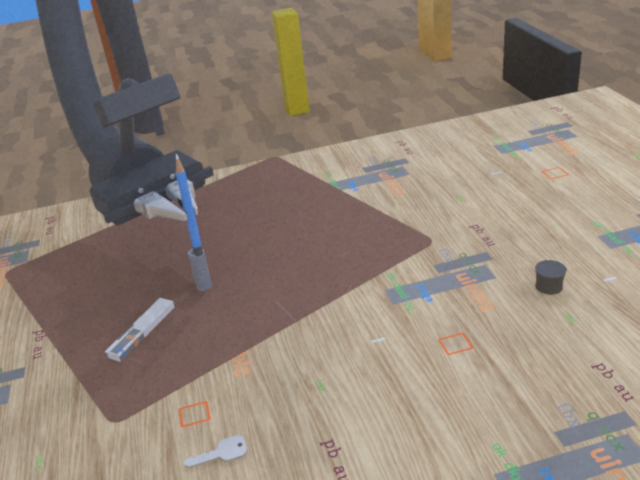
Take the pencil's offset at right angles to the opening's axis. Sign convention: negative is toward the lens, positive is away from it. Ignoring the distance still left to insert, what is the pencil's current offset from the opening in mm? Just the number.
-15.6
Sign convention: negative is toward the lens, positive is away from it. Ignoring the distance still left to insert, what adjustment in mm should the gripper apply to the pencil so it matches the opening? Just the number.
15.6
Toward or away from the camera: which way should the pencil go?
Away from the camera
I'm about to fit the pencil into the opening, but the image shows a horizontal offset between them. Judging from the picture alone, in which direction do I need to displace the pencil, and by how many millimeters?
Left, 2.1 mm.
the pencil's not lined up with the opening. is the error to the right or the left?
to the right
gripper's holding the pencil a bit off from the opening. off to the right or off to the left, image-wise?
to the right
